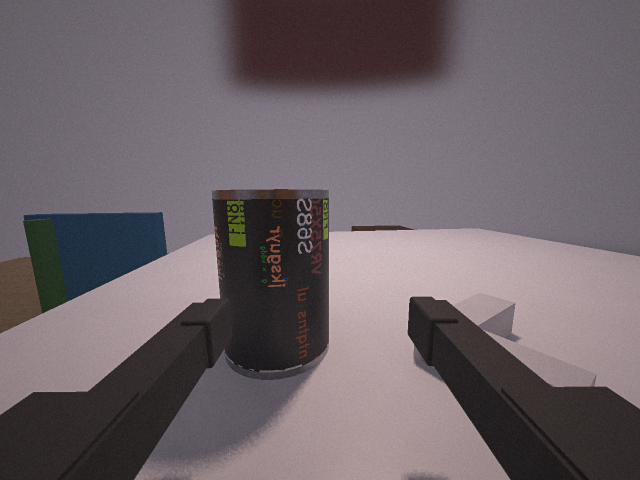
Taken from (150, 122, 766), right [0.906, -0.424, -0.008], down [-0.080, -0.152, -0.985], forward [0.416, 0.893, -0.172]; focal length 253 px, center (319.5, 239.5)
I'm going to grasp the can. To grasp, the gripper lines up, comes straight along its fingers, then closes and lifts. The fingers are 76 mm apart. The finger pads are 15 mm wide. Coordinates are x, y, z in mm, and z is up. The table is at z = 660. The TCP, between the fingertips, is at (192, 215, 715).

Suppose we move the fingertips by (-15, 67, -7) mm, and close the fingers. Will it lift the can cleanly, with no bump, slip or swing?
No.

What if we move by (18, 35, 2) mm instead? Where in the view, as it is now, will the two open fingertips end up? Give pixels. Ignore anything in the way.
(257, 282) and (388, 281)

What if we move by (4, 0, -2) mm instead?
(242, 321) and (415, 319)
